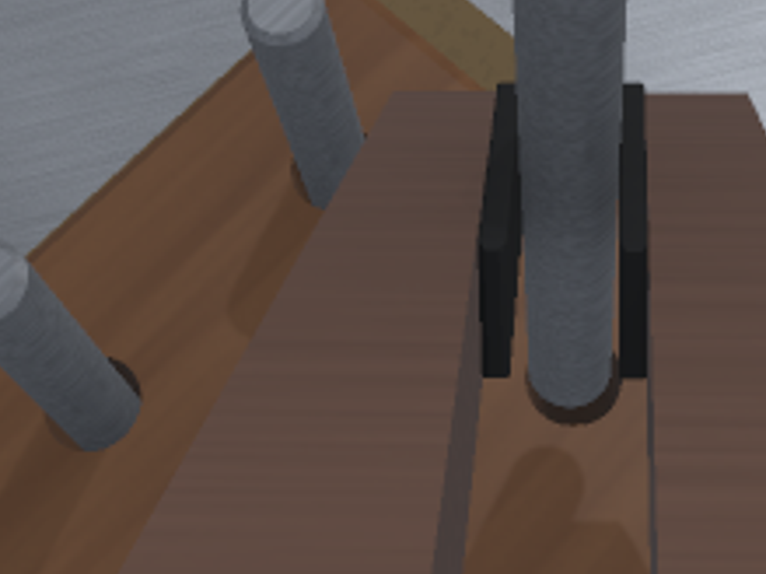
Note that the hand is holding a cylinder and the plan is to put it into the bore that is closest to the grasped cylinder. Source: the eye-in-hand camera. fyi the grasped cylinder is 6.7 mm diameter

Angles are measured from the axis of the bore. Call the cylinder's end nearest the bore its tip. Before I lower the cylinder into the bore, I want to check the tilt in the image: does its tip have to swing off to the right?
Yes
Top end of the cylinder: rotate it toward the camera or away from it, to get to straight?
Toward
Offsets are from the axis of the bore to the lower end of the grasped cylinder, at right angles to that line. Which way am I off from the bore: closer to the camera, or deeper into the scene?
Closer to the camera.
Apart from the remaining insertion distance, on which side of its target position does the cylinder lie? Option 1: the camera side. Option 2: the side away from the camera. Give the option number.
1
